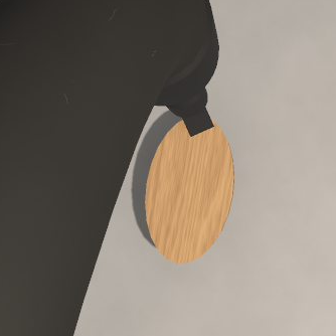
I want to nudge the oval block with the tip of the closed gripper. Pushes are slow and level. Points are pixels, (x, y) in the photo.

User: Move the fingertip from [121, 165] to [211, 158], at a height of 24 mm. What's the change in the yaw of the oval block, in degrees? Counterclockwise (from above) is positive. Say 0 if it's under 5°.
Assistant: -44
